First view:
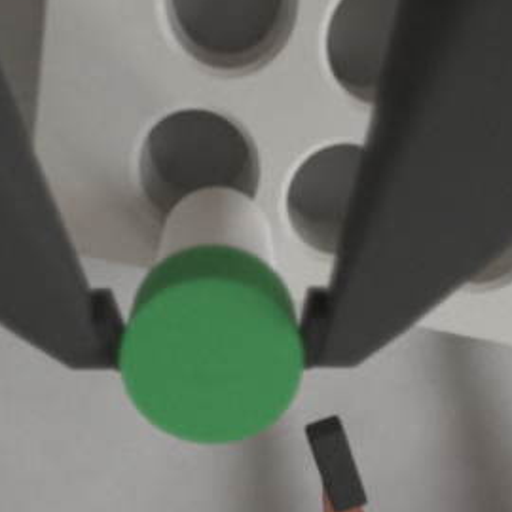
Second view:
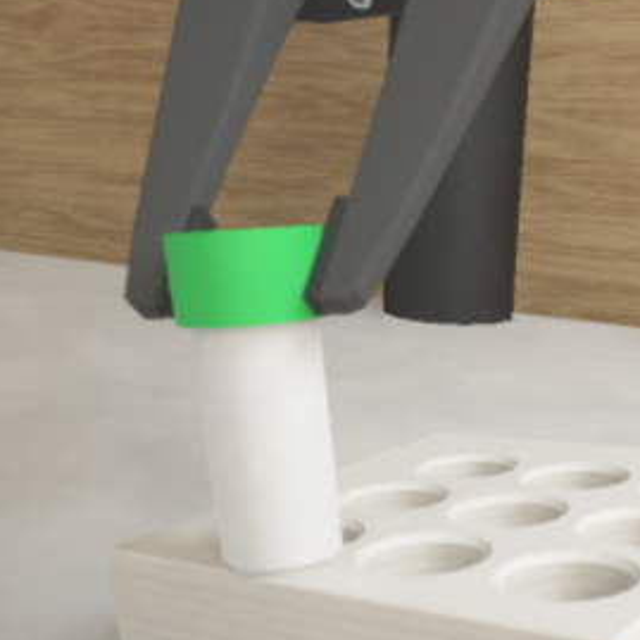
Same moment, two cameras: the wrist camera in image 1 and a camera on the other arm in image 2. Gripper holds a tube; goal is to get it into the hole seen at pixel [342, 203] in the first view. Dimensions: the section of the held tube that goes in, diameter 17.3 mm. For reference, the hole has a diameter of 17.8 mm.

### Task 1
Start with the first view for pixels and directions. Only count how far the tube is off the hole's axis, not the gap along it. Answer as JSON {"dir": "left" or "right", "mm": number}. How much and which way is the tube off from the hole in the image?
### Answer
{"dir": "left", "mm": 21}
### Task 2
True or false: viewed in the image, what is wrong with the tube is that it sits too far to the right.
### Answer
False
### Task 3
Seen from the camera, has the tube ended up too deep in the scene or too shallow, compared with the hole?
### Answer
Too deep
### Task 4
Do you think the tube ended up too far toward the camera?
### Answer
No
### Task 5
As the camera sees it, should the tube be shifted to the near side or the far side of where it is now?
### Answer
the near side
